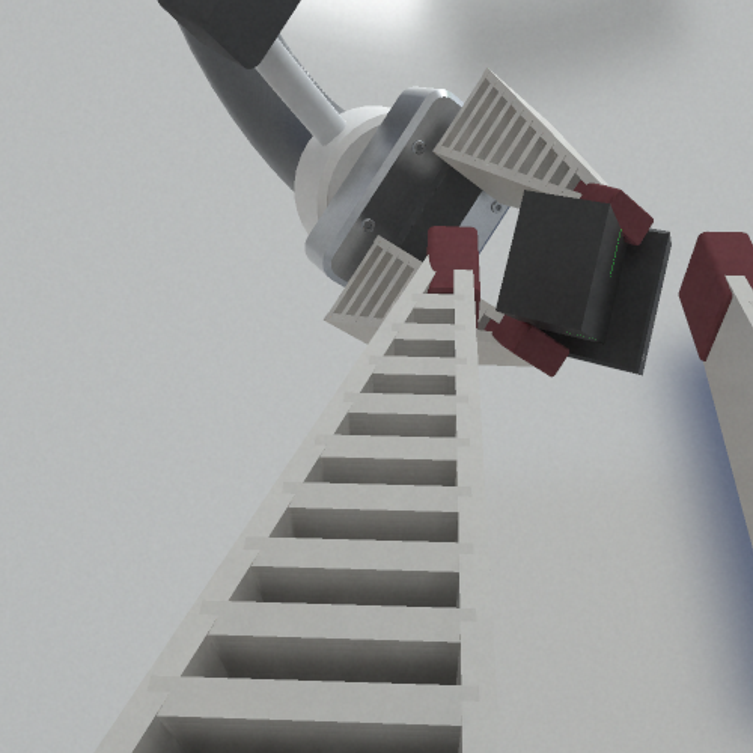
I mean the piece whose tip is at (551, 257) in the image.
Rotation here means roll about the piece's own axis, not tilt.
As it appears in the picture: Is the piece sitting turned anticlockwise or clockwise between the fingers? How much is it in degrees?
19 degrees anticlockwise

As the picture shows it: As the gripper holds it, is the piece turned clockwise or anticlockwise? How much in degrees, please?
19 degrees anticlockwise
